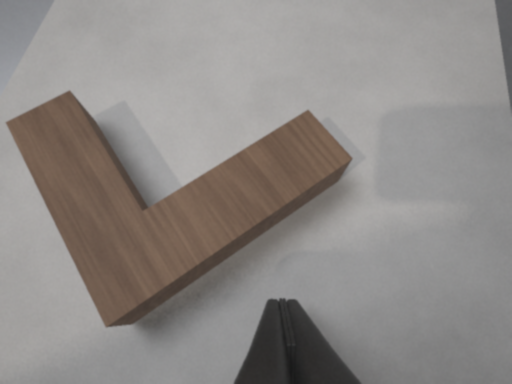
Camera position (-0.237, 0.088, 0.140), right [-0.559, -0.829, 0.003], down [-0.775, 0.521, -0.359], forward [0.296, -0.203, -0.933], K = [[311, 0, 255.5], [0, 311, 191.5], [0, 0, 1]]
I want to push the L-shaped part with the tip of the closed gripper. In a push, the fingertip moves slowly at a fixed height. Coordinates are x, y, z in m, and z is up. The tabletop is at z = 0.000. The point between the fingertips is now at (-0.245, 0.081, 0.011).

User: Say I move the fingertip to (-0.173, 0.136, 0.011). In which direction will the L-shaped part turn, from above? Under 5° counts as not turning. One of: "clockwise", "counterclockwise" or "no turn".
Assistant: clockwise

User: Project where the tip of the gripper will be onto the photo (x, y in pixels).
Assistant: (74, 245)

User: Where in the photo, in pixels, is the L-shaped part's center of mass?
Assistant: (168, 198)
